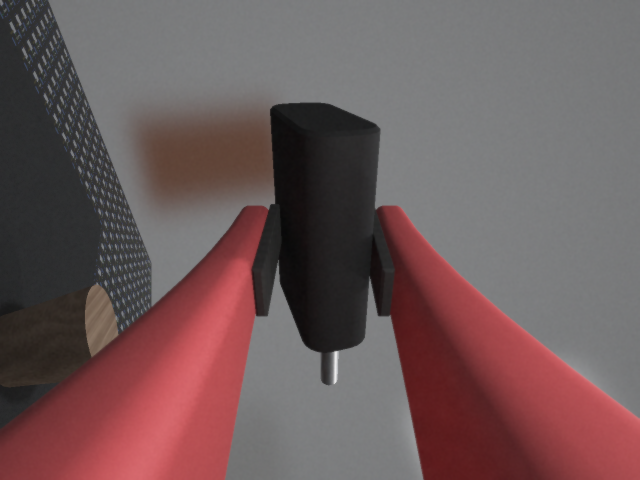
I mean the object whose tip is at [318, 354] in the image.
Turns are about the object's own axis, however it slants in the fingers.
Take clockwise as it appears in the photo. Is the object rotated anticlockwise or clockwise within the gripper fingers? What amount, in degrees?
anticlockwise, 17°

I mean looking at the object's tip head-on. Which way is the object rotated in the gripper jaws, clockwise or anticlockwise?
clockwise

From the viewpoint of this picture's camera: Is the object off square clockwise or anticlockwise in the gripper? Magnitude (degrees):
anticlockwise, 17°

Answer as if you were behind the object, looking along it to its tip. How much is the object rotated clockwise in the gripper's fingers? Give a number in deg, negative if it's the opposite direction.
-17
